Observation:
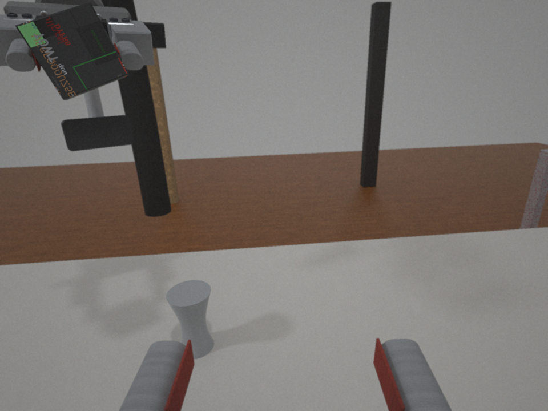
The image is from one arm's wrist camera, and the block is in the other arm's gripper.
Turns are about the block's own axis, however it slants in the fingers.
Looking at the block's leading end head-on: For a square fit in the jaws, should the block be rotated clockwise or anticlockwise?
clockwise

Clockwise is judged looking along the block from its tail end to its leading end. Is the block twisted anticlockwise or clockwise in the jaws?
clockwise

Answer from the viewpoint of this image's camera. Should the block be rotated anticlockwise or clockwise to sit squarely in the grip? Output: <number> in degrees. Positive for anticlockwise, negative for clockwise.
-19

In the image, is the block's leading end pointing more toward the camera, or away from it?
toward
